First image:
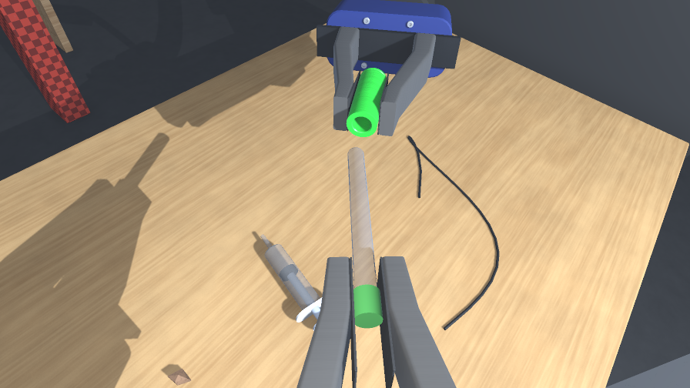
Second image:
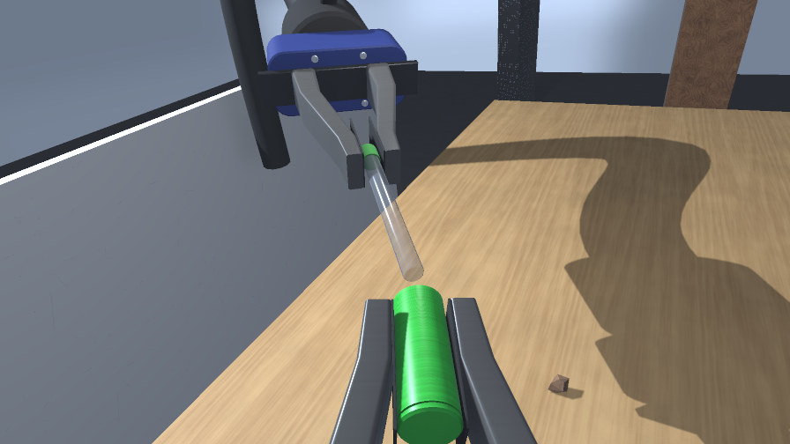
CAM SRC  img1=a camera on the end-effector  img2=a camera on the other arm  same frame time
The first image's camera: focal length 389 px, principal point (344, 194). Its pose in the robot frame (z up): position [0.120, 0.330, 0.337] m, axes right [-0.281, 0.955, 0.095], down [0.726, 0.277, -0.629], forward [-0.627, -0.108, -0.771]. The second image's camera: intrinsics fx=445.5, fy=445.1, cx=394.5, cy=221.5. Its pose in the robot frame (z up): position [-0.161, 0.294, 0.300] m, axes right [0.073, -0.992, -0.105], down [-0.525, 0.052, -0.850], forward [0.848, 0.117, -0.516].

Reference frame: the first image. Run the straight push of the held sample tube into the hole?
Not yet. Tilt the held sample tube's rear end 11° left and 8° away from the camera, pivoting on its tip. Move the held sample tube 3.2 mm towards the camera. Then slide it straight in.
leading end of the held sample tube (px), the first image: (355, 153)
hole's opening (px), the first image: (361, 125)
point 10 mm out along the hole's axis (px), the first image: (358, 136)
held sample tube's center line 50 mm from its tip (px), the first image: (360, 222)
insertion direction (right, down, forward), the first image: [0.19, -0.73, 0.65]
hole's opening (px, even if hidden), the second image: (417, 304)
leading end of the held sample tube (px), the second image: (413, 274)
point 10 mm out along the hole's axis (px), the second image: (416, 285)
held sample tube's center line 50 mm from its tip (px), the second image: (385, 200)
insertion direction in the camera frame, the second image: [0.02, 0.54, -0.84]
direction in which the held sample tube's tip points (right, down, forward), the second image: [0.23, 0.61, -0.76]
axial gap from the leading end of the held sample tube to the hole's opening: 19.9 mm
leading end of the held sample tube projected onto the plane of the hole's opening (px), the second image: (417, 311)
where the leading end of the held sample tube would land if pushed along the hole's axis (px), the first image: (361, 129)

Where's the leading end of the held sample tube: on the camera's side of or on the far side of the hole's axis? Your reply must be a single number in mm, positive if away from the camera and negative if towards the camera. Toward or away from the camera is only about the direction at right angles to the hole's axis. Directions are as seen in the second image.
3.2
